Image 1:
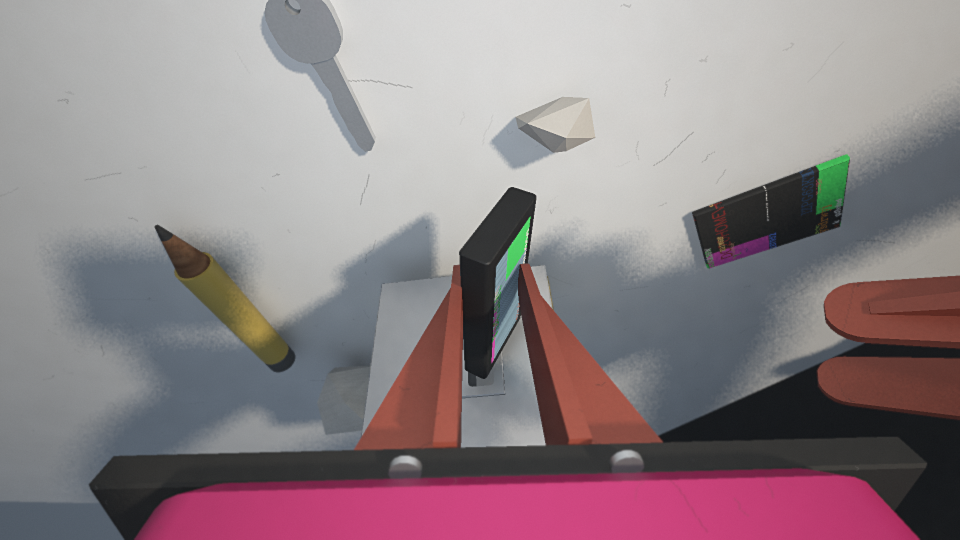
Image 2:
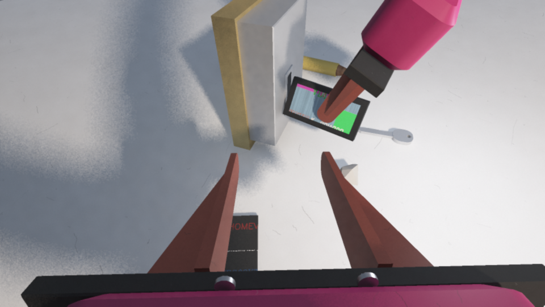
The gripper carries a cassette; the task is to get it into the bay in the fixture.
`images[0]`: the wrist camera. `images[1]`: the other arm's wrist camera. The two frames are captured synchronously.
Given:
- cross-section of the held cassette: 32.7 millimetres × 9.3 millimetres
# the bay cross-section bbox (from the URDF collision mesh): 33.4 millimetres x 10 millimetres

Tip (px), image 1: (493, 341)
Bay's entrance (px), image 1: (479, 346)
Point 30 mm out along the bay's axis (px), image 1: (467, 305)
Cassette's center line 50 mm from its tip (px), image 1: (498, 253)
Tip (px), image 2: (289, 95)
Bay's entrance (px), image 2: (289, 91)
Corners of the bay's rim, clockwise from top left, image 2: (291, 70), (290, 103), (286, 110), (287, 76)
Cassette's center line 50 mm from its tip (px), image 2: (345, 115)
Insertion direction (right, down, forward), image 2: [-0.93, -0.25, 0.26]
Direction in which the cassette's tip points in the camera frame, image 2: [-0.87, -0.39, 0.30]
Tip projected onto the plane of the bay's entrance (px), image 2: (286, 94)
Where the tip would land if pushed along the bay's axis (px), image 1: (494, 344)

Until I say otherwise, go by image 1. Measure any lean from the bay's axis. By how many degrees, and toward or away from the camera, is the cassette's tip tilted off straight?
2 degrees, toward the camera.

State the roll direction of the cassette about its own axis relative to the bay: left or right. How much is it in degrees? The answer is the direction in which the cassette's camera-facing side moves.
Left, 30 degrees

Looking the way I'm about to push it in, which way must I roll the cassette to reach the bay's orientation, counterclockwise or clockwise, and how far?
Counterclockwise, 30°.

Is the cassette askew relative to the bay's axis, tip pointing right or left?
Left

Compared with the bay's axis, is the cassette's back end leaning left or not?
No

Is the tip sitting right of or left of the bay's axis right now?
Right

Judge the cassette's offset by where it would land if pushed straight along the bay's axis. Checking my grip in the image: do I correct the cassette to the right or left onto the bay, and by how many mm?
Left, 5.9 mm

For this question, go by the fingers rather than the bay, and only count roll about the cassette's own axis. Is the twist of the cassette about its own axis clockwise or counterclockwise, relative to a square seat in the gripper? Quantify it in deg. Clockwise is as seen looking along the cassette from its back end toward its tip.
Clockwise, 29 degrees
